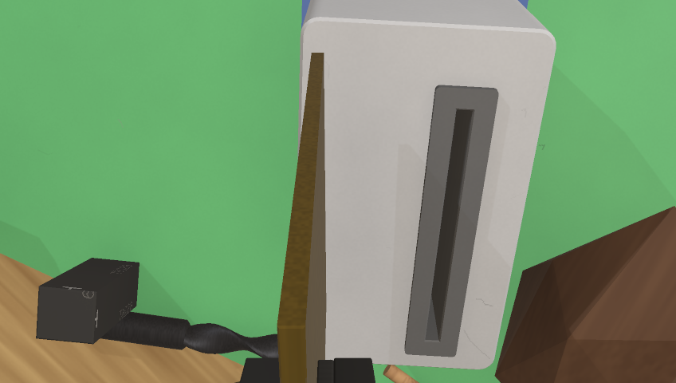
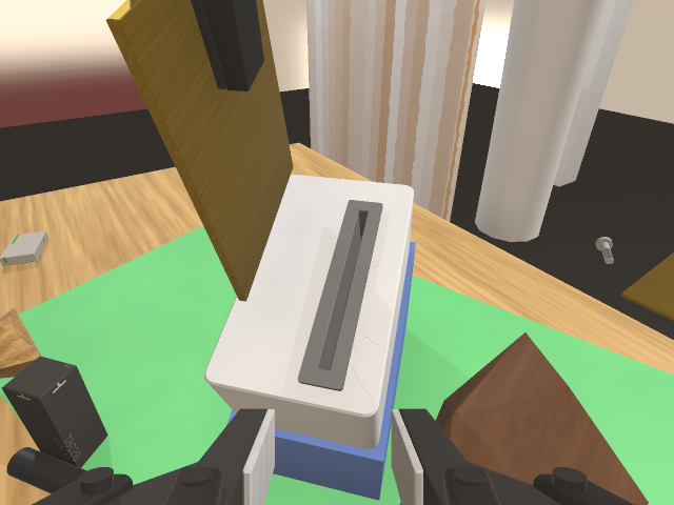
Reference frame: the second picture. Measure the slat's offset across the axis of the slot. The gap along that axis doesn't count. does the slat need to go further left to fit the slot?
no
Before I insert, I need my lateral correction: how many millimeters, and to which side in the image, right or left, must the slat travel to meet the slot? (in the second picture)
24.0 mm, right
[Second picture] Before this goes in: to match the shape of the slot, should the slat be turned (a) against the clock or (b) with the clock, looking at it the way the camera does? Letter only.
b
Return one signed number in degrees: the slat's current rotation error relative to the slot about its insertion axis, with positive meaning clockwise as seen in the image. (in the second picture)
-3
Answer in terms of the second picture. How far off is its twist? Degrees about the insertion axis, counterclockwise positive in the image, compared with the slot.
+3
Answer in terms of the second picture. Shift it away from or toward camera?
Toward
